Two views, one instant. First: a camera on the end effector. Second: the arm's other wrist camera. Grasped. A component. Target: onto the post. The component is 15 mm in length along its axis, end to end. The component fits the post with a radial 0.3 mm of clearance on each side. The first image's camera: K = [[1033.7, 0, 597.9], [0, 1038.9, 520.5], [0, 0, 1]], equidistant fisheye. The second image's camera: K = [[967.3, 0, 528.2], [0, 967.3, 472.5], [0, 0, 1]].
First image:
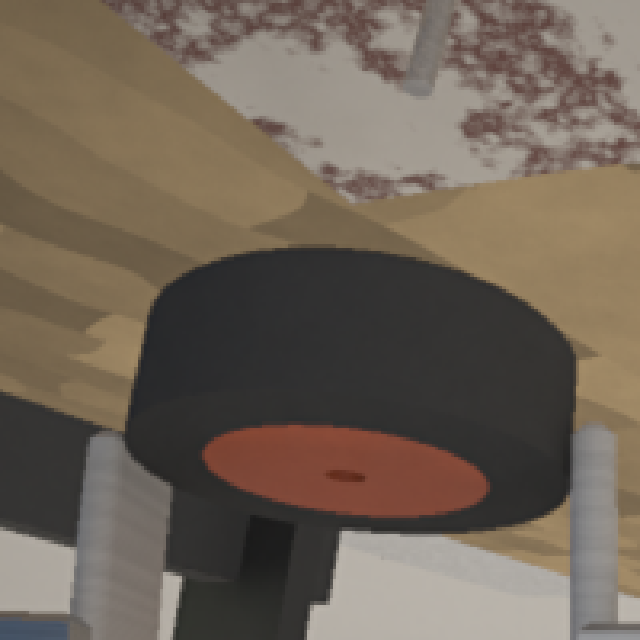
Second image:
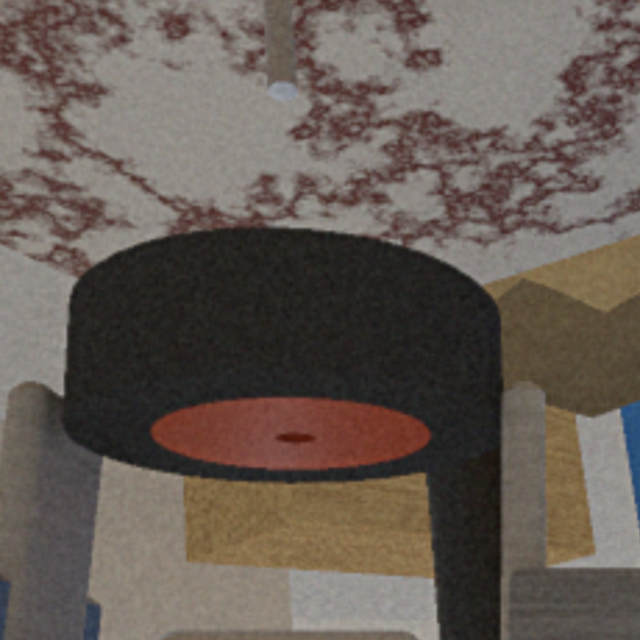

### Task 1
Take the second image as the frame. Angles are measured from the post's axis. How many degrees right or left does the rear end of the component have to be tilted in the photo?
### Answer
4° right.
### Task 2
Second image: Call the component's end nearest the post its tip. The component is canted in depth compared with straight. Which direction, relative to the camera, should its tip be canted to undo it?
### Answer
Away from the camera
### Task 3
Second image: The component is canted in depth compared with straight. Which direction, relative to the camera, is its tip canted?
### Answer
Toward the camera
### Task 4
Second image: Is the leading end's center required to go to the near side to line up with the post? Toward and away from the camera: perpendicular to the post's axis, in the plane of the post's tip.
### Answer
no
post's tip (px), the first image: (417, 89)
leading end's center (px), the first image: (361, 352)
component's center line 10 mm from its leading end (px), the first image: (350, 435)
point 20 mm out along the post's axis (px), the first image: (383, 229)
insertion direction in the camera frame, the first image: [0.13, -0.97, 0.21]
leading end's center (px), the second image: (295, 319)
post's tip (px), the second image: (283, 91)
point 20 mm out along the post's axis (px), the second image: (292, 226)
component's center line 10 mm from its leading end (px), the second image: (295, 399)
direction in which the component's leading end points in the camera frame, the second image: [-0.05, -0.97, 0.22]
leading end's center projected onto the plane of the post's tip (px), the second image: (279, 77)
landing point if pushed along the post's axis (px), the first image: (419, 101)
